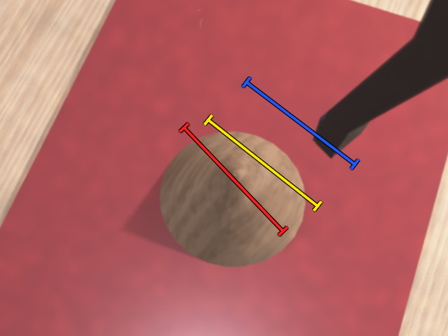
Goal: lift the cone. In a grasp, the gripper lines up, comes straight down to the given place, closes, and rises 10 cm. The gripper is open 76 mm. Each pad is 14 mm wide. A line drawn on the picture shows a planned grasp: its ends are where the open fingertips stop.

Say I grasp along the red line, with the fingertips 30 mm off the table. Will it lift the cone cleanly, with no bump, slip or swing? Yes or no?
No
